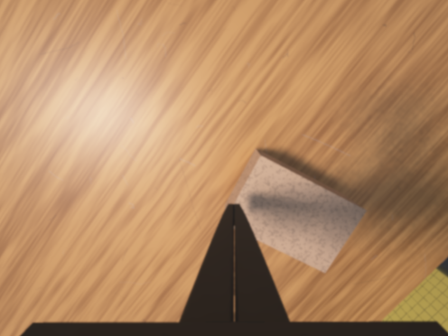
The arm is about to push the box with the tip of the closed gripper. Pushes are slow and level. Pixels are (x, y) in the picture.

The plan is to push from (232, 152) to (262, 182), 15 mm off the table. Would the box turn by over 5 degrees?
No
